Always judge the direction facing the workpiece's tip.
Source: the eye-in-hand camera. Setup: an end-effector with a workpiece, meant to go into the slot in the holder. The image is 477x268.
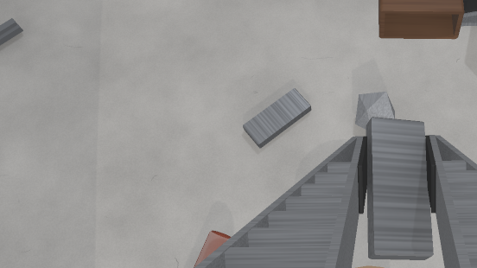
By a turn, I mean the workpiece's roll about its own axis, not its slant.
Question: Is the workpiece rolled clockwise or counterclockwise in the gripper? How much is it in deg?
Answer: counterclockwise, 18°
